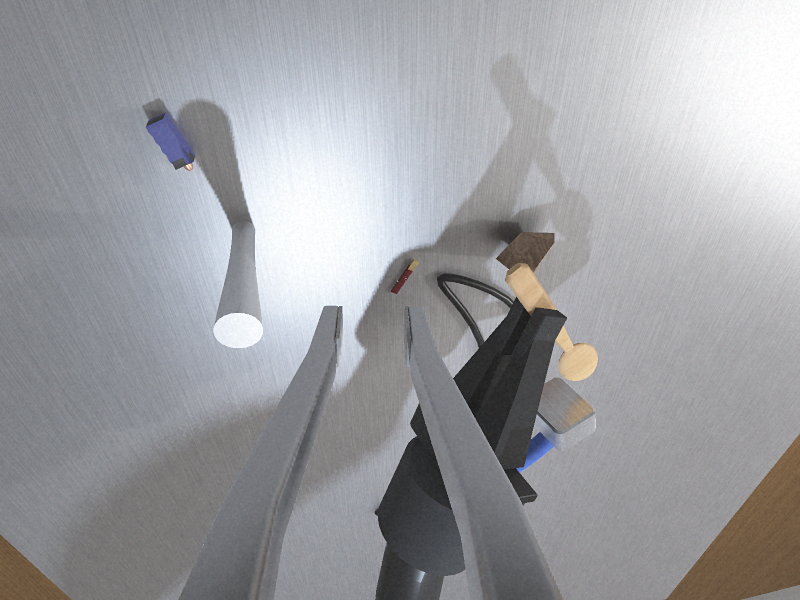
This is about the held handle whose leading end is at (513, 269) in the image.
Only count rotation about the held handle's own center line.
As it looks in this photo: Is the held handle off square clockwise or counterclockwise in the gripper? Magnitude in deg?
7 degrees clockwise
